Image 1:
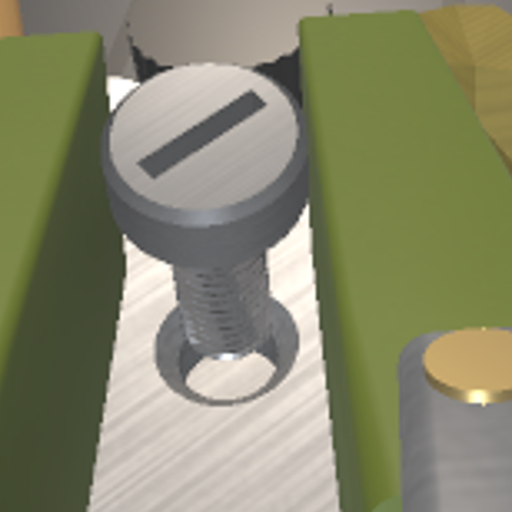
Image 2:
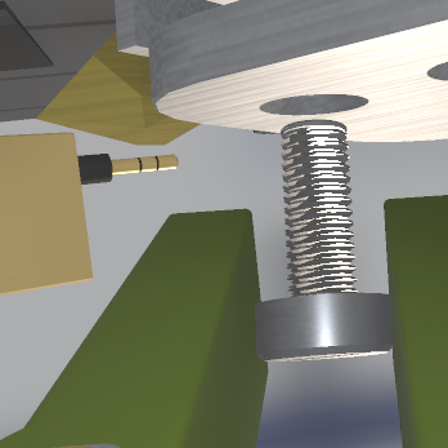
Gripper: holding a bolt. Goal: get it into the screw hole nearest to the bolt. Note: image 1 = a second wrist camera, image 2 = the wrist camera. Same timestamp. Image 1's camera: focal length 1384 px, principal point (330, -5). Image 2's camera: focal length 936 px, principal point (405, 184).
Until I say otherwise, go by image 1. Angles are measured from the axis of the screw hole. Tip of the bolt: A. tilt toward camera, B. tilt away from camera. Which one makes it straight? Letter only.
A
